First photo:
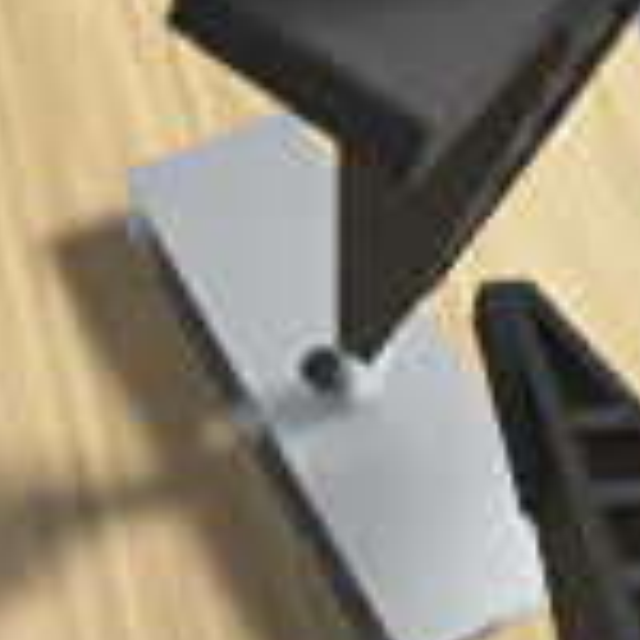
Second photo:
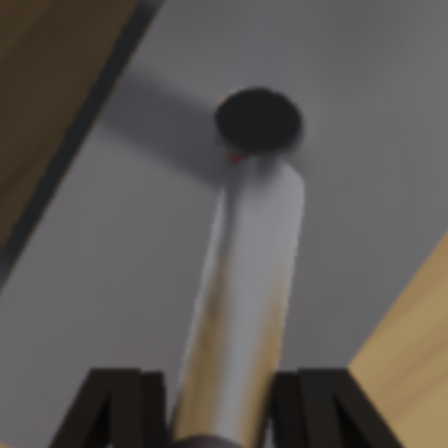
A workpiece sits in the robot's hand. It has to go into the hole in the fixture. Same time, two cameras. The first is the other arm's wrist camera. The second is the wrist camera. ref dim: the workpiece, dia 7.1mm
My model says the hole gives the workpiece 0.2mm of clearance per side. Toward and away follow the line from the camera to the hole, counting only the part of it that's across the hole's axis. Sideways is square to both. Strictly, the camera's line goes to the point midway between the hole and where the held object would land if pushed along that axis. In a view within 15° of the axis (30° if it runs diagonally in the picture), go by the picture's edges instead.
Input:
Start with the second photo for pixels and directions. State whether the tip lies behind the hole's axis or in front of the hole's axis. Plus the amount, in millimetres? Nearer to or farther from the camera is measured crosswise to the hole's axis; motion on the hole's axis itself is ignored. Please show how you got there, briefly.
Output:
The second photo: tip at (263, 190), hole at (256, 127)
The first photo: tip at (359, 377), hole at (325, 368)
Let g be the gap along the axis, d the offset away from the second photo's camera, and s the offset to the right in the second photo
s ≈ 1.1 mm
In the second photo it looks 5.4 mm out along the axis: 0.55 g + 0.83 d - 0.01 s = 5.4
In the first photo it looks 0.2 mm out along the axis: 0.48 g - 0.31 d + 0.82 s = 0.2
Solving: g = 1.9 mm, d = 5.2 mm
Answer: behind, 5.2 mm
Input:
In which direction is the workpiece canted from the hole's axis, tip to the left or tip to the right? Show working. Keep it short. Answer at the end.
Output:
Tip at (263, 190)
30 mm back along its center line: (218, 426)
If it were straight, that would be at (243, 428)
The difference has a component of 25.0 px to the left
At about 13.76 px/mm, that's 25.0 / 13.76 = 1.8 mm
Its tail end leans asin(1.8 / 30) = 3° that way, so its tip points to the right
Answer: right
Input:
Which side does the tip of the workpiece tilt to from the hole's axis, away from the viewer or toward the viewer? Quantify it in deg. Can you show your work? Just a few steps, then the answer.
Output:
If it were straight, the workpiece would be seen about 36° from end-on
It's seen about 36° from end-on
Its tail end leans 36 - 36 = 0°
Answer: 0°
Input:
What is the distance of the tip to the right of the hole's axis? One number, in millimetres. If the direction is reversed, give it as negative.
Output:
1.1
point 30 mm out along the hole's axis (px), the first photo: (360, 264)
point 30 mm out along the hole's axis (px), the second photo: (235, 355)
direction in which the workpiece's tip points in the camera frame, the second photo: [0.19, -0.53, 0.82]
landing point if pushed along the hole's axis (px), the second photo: (264, 176)
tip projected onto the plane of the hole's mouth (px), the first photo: (356, 383)
